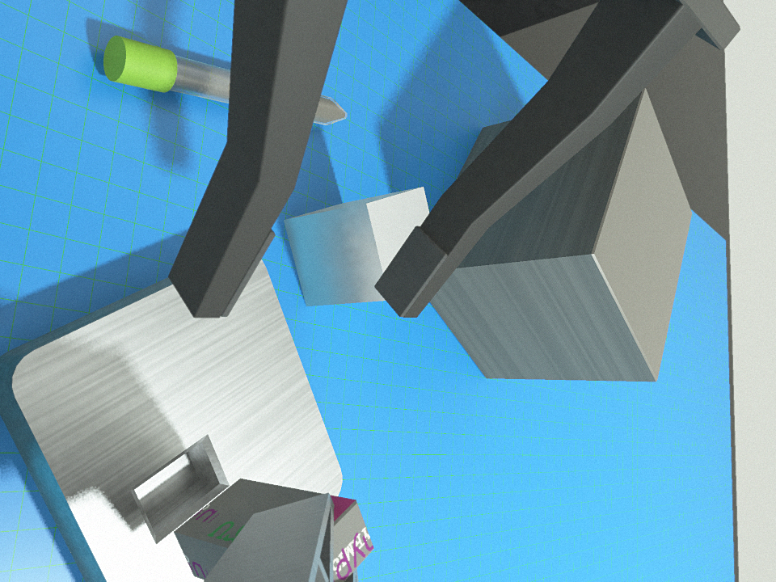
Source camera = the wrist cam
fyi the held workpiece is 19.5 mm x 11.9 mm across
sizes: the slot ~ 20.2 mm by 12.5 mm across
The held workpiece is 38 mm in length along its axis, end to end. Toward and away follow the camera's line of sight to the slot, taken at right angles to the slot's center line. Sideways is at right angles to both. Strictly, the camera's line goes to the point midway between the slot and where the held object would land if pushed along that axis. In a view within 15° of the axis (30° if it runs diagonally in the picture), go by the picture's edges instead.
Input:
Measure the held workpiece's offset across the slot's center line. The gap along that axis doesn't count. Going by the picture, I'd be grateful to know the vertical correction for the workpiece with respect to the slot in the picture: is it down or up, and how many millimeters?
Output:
Up, 6 mm
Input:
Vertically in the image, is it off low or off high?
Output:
Low
